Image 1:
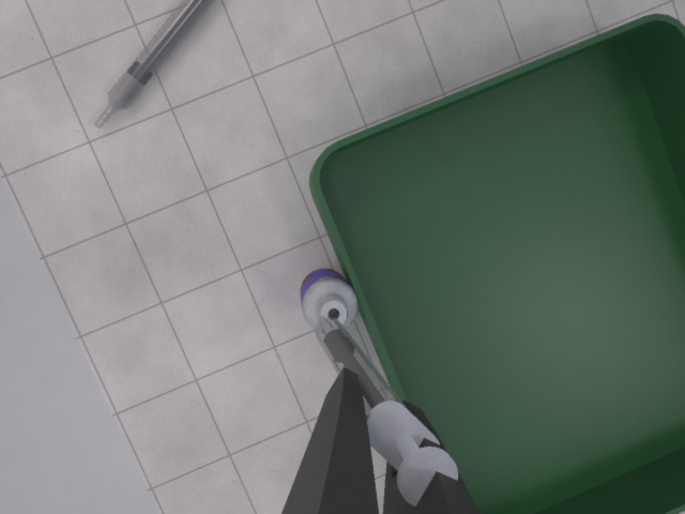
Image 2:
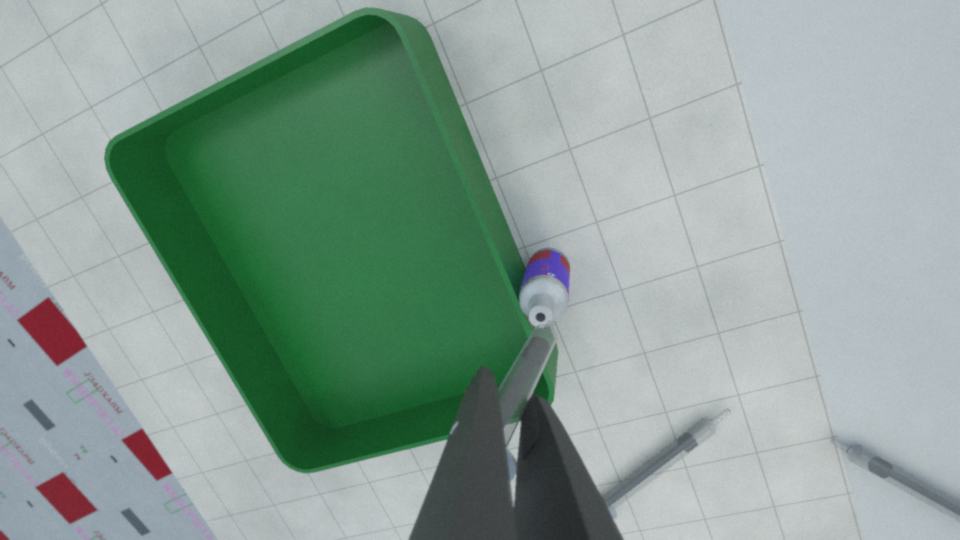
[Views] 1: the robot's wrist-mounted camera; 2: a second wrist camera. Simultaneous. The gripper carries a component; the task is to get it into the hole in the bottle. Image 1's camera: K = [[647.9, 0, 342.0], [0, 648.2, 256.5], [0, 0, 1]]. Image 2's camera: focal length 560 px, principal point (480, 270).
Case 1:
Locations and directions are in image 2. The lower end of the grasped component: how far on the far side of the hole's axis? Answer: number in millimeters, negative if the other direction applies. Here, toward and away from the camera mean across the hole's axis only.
-1.3

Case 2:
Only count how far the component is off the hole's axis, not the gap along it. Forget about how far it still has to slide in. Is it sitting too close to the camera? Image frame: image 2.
Yes

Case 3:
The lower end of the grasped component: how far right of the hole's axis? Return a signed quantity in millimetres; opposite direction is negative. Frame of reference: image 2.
4.4

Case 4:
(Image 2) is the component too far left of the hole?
no

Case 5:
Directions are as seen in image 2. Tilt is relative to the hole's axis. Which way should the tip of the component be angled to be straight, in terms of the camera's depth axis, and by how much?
Toward the camera, 5°

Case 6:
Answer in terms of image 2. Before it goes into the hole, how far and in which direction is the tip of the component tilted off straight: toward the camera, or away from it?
5° away from the camera

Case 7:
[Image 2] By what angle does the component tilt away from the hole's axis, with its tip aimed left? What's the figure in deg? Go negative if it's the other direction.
-8
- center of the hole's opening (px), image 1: (333, 314)
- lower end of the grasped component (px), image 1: (321, 320)
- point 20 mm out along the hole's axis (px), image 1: (338, 325)
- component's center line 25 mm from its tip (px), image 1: (337, 343)
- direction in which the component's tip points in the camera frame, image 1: [-0.21, -0.18, 0.96]
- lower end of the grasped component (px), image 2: (551, 323)
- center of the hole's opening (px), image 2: (540, 317)
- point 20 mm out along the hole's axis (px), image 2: (536, 340)
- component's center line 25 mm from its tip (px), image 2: (538, 348)
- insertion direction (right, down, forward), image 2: [0.17, -0.35, 0.92]
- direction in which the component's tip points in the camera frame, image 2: [0.30, -0.25, 0.92]
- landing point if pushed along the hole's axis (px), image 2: (551, 316)
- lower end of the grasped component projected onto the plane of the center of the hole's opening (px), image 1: (320, 316)

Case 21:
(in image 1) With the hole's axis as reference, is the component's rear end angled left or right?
right

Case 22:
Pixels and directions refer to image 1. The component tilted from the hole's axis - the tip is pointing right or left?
left
